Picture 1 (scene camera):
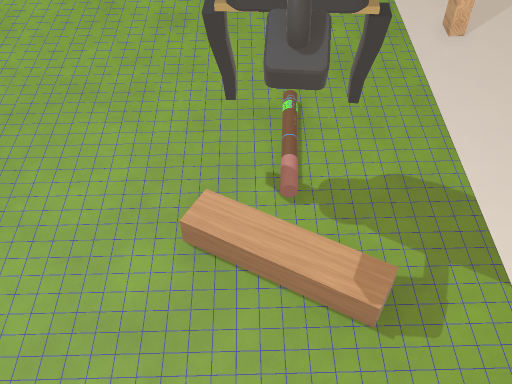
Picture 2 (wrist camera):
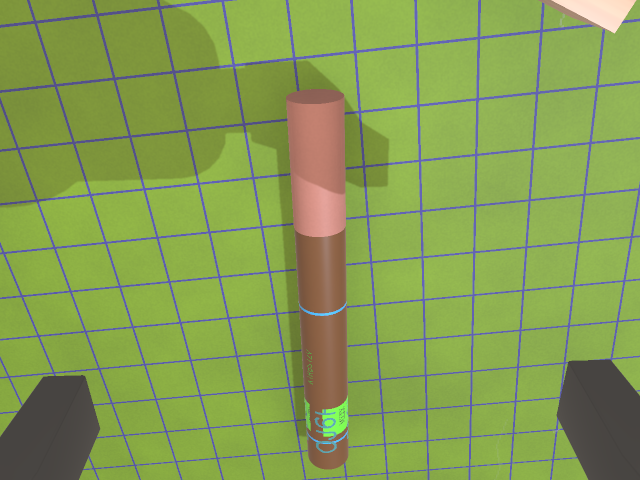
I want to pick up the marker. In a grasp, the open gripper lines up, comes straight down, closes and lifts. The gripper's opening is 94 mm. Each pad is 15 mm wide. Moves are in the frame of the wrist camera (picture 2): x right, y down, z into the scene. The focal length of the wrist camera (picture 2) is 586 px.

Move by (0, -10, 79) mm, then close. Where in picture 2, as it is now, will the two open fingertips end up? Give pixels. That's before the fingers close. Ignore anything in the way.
(183, 306) and (464, 298)

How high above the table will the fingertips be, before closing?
8 mm

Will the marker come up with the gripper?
Yes.

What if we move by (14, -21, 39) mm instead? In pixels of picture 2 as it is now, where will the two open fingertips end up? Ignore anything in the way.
(199, 283) and (553, 272)

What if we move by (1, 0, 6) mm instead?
(108, 395) and (555, 382)

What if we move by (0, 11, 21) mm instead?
(127, 424) and (525, 413)
